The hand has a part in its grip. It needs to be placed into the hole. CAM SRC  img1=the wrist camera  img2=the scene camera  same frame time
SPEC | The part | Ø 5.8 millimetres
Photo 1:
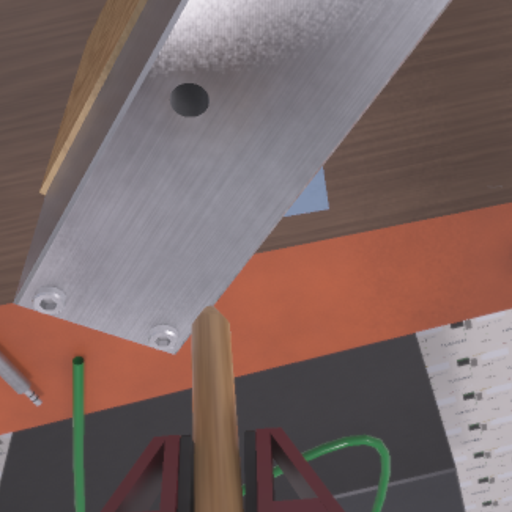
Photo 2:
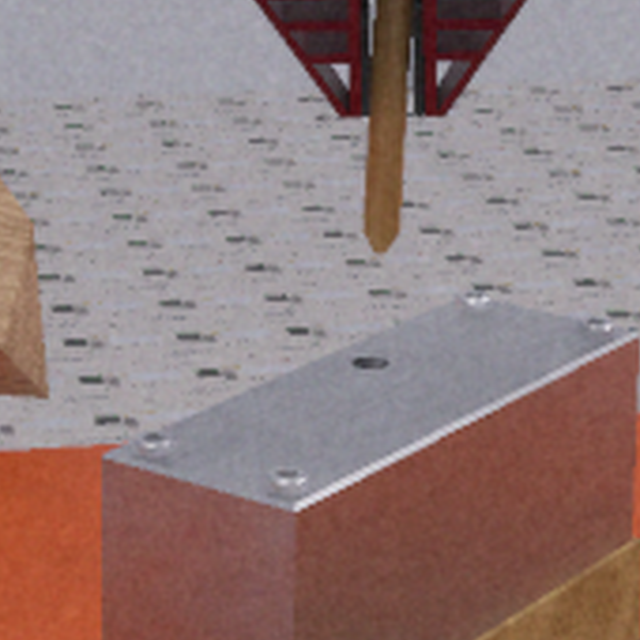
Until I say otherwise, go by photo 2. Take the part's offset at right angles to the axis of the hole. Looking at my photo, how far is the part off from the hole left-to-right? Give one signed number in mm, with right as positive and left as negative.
+1.2 mm
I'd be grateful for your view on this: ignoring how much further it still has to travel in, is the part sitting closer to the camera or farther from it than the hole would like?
closer
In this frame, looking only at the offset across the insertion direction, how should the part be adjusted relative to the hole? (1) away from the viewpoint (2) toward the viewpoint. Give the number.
1
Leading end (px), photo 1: (209, 310)
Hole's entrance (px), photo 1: (189, 100)
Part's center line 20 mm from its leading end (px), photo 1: (215, 422)
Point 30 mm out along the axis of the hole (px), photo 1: (184, 217)
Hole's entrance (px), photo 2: (370, 363)
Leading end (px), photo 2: (380, 252)
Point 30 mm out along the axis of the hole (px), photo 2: (373, 184)
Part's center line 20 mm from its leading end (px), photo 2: (387, 125)
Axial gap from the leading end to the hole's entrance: 25.3 mm
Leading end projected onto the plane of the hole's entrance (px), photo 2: (377, 410)
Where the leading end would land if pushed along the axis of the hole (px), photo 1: (209, 208)
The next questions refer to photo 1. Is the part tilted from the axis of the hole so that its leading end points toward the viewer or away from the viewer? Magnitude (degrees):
0°
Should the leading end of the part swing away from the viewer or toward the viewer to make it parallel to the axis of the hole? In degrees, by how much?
0°
